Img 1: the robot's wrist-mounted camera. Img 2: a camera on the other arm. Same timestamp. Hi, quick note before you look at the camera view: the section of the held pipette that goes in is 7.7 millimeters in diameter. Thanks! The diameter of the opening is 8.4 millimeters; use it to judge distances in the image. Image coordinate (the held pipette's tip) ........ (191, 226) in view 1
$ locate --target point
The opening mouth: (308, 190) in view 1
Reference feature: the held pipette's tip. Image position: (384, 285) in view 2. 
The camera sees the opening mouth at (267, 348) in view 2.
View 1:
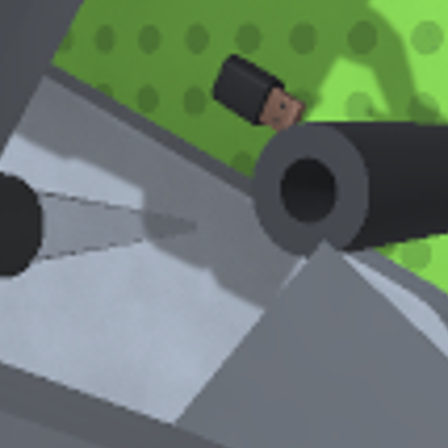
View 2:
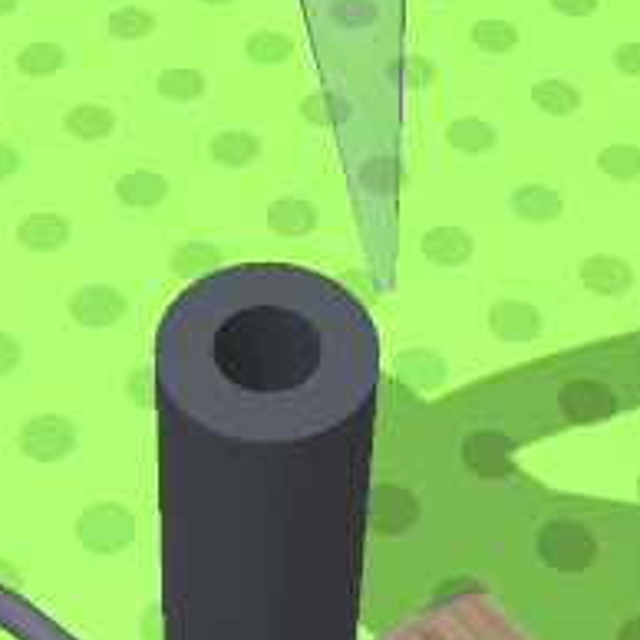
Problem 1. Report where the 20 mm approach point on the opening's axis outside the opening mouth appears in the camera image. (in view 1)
(213, 199)
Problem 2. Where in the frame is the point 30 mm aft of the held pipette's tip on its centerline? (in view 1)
(28, 225)
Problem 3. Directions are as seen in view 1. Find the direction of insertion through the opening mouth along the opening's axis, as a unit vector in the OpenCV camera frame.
[0.62, -0.04, 0.78]
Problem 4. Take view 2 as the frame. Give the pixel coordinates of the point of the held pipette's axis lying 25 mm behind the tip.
(355, 21)
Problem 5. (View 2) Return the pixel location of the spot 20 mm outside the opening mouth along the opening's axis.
(271, 169)
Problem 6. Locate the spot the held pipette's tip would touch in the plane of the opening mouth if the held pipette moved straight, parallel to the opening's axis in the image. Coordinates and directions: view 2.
(375, 399)
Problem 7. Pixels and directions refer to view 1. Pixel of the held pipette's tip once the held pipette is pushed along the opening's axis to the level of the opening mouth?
(252, 218)
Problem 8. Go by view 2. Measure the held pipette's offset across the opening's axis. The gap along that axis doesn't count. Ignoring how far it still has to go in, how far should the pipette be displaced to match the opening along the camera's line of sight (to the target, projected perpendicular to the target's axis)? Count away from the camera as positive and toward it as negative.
+4.2 mm
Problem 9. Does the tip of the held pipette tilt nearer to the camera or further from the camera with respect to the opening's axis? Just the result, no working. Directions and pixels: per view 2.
nearer
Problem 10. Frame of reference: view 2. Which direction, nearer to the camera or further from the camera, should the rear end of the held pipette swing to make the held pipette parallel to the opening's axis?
nearer
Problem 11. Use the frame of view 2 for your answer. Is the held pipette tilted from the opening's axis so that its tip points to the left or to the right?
right
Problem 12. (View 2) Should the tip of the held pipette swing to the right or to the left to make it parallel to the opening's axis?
left
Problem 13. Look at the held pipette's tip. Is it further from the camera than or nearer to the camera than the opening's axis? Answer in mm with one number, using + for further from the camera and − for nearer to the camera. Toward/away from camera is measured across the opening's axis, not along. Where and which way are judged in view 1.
8.9
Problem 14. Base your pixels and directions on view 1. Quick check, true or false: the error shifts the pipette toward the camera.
False
